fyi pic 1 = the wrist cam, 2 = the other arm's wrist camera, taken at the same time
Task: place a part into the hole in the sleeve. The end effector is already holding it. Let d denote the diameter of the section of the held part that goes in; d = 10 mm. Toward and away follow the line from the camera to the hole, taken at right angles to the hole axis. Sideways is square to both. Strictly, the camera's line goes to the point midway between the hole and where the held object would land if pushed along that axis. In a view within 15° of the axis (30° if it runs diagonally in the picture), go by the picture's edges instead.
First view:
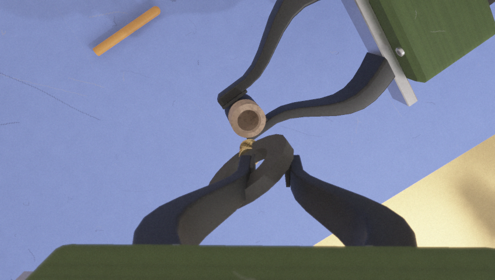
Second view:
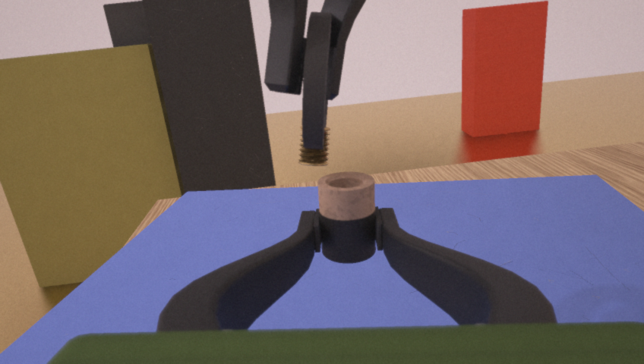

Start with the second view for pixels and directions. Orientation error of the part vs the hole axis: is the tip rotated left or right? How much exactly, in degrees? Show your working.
Tip at (313, 164)
30 mm back along its center line: (318, 68)
If it were straight, that would be at (307, 68)
The difference has a component of 11.5 px right
At about 3.28 px/mm, that's 11.5 / 3.28 = 3.5 mm
Its rear end leans asin(3.5 / 30) = 7° that way, so its tip points left
Answer: left, 7 degrees

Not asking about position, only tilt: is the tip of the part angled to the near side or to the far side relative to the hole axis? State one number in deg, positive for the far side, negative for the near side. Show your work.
If it were straight, the part would be seen about 73° from end-on
It's seen about 83° from end-on
Its rear end leans 83 - 73 = 10° to the far side, so its tip points to the near side
Answer: -10

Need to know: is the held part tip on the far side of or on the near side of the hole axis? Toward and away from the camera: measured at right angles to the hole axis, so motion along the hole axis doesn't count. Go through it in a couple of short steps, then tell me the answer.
The second view: tip at (313, 164), hole at (345, 180)
The first view: tip at (249, 147), hole at (248, 121)
Let g be the gap along the axis, d the offset away from the second view's camera, and s the offset to the right in the second view
s ≈ -10.0 mm
In the second view it looks 5.8 mm out along the axis: 0.94 g + 0.33 d + 0.01 s = 5.8
In the first view it looks -6.9 mm across the axis (right is positive): -0.99 d - 0.1 s = -6.9
Solving: g = 3.5 mm, d = 8.0 mm
Answer: far side
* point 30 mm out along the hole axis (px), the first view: (262, 142)
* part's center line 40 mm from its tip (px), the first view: (248, 187)
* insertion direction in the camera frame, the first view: [-0.19, -0.34, 0.92]
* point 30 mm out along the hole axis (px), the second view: (341, 81)
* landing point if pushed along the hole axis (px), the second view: (313, 174)
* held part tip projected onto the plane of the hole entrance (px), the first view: (248, 145)
